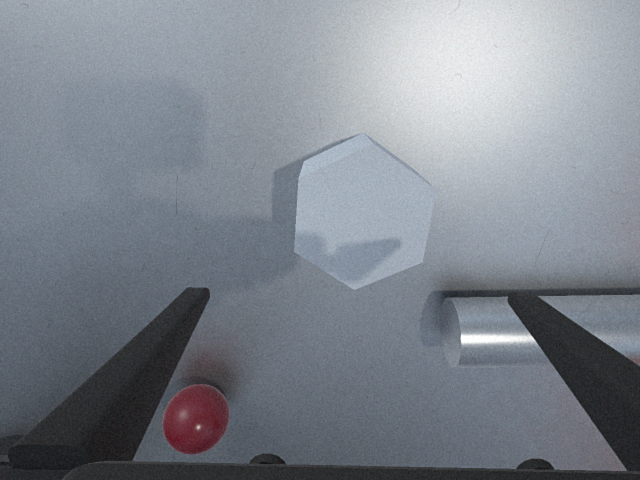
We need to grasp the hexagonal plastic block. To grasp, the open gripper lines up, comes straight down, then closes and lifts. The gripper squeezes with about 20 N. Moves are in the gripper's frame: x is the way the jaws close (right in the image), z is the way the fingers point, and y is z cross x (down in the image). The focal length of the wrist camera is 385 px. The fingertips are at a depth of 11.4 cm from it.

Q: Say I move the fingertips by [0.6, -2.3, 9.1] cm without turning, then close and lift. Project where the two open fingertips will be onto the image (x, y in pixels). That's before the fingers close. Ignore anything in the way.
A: [268, 161] and [446, 163]

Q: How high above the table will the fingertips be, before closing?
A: 2.4 cm

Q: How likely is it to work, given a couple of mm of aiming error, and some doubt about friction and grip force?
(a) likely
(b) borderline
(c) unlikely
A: b

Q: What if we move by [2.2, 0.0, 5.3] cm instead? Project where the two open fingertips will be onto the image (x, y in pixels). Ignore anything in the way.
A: [296, 232] and [505, 235]

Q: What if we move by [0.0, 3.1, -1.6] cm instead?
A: [205, 415] and [511, 421]

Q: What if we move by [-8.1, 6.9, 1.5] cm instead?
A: [36, 422] and [255, 426]

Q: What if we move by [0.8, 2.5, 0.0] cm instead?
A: [242, 363] and [518, 367]
